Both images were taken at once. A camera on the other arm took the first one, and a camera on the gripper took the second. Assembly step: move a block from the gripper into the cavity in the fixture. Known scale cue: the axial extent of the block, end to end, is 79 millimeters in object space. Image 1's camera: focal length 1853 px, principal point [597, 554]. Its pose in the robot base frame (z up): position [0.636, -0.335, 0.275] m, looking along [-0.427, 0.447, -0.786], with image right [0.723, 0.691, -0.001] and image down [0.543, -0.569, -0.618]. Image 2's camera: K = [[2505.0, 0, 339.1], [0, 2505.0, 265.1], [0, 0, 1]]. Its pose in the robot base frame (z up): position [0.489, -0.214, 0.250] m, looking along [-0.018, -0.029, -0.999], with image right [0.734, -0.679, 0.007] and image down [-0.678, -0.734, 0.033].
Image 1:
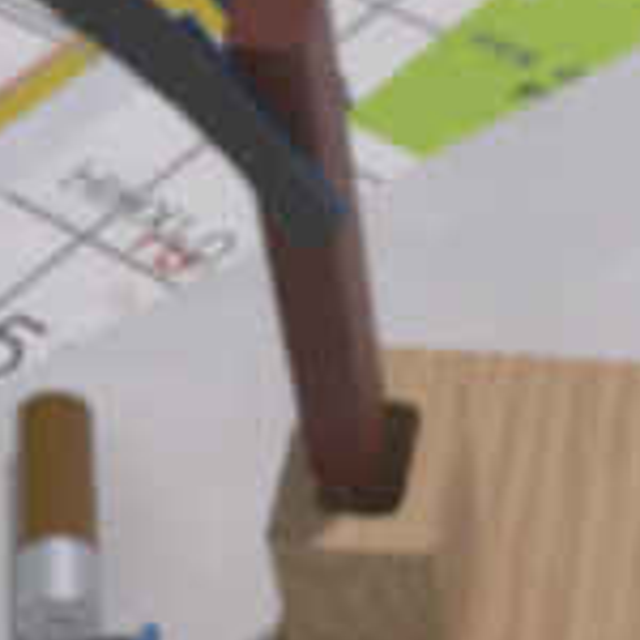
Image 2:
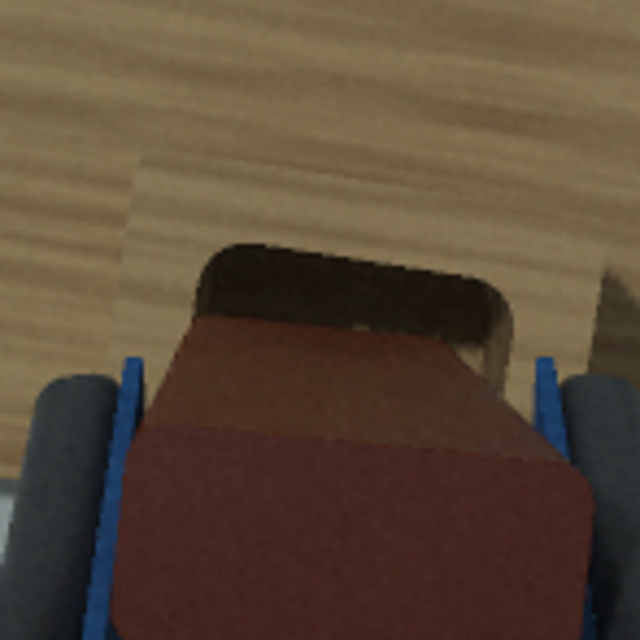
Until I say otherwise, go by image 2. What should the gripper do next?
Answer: Roll the block 3 deg clockwise, as seen from its tail end. Shift the block 2.5 mm to the right and 2.9 mm toward the top of the picture. Then push it straight in.
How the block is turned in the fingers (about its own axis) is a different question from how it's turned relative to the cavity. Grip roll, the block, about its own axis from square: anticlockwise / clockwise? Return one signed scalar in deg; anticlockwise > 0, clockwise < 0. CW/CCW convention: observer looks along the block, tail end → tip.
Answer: -6
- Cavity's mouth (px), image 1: [368, 456]
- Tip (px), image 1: [347, 430]
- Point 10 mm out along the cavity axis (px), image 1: [362, 412]
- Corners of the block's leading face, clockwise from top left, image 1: [324, 380], [387, 381], [372, 482], [307, 480]
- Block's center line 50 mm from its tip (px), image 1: [305, 179]
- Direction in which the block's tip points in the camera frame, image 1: [0.00, 0.60, 0.80]
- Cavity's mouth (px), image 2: [349, 350]
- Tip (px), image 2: [316, 392]
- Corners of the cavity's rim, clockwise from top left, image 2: [205, 235], [521, 284], [492, 465], [177, 416]
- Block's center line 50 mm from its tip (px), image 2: [334, 474]
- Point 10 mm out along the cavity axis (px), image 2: [350, 359]
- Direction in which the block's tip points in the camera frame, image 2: [-0.03, -0.04, 1.00]
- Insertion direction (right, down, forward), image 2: [-0.01, -0.03, 1.00]
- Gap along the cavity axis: 3.5 mm
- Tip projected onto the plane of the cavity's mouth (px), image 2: [316, 388]
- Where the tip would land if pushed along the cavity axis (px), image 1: [350, 445]
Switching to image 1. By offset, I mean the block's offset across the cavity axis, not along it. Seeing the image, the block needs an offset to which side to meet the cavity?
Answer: The right
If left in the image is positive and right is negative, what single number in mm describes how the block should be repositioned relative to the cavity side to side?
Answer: -2.5 mm
